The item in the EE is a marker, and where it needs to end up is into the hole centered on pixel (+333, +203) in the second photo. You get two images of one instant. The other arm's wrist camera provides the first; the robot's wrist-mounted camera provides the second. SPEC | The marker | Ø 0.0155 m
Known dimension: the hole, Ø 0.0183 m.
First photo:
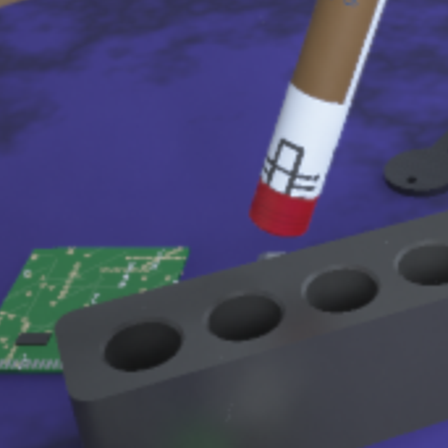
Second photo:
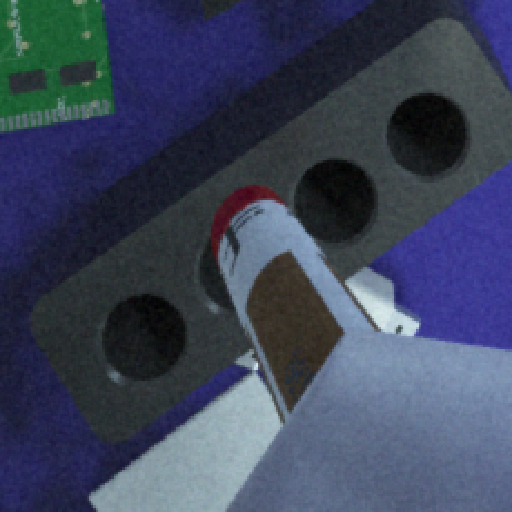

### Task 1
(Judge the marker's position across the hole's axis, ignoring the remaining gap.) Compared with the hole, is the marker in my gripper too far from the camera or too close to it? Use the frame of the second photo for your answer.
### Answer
It's too close to the camera.
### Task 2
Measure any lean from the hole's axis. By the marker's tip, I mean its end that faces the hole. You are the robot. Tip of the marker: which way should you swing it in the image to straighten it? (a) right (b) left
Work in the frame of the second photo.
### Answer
a
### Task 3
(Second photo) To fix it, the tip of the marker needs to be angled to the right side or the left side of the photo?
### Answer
It needs to be angled to the right side.
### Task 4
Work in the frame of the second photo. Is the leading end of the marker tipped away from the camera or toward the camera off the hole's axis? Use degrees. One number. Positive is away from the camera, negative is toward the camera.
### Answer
+17
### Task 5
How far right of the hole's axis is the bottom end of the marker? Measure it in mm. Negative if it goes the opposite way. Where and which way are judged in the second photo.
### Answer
-17.3
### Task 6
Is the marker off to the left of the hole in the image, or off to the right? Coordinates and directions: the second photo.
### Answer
It's off to the left.
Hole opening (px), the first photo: [341, 287]
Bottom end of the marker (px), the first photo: [277, 223]
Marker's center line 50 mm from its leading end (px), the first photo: [336, 44]
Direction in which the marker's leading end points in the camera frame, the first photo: [-0.33, 0.88, 0.33]
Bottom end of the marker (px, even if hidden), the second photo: [248, 227]
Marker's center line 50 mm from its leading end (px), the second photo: [314, 343]
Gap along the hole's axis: 15.0 mm
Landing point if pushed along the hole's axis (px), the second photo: [258, 184]
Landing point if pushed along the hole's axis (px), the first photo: [282, 271]
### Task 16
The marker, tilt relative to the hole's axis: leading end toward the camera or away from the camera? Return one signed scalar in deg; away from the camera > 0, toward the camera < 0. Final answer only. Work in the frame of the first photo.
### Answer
-7
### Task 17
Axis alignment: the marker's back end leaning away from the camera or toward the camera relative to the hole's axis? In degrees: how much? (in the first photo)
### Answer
Away, 7°
